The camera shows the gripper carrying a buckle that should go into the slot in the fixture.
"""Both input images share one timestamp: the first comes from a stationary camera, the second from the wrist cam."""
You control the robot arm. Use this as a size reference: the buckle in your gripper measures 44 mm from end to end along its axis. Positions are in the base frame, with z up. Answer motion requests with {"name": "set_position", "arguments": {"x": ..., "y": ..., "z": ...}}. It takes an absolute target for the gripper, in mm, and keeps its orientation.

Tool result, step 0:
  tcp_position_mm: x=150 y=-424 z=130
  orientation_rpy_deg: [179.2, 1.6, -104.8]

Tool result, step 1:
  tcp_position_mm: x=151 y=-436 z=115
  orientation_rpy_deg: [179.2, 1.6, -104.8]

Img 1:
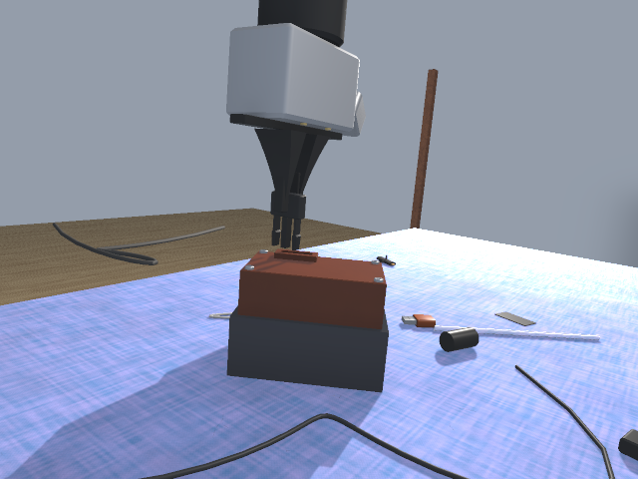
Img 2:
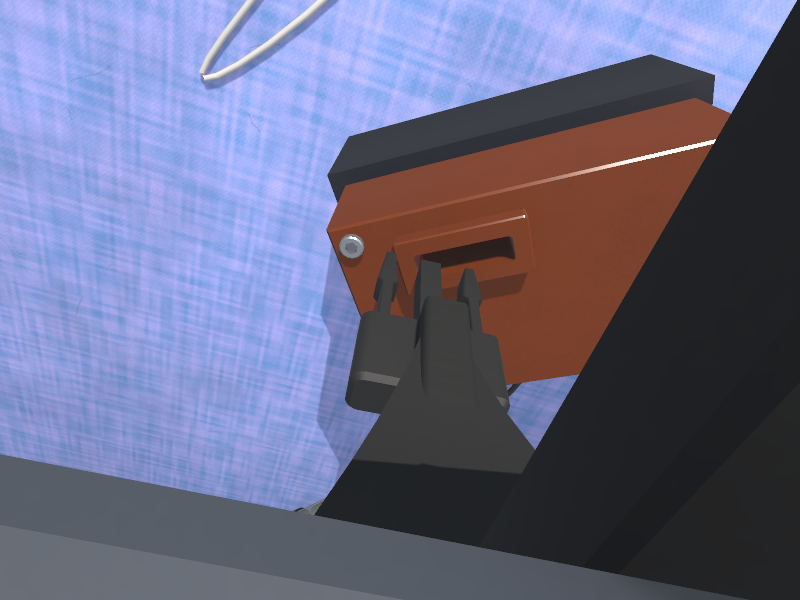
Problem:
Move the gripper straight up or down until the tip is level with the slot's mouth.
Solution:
{"name": "set_position", "arguments": {"x": 151, "y": -436, "z": 112}}
